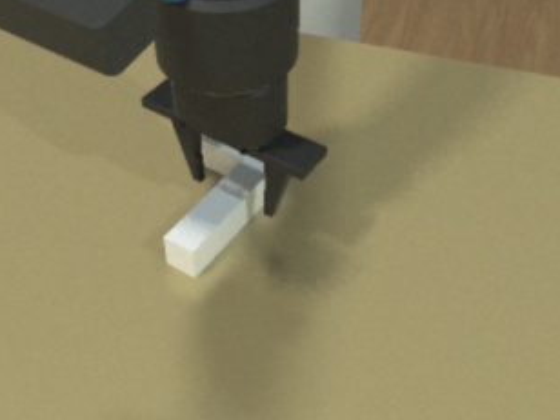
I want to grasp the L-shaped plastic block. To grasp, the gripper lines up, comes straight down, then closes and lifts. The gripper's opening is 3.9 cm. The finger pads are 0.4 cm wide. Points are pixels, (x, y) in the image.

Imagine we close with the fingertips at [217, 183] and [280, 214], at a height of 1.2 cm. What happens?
It's held firmly, and lifts cleanly.
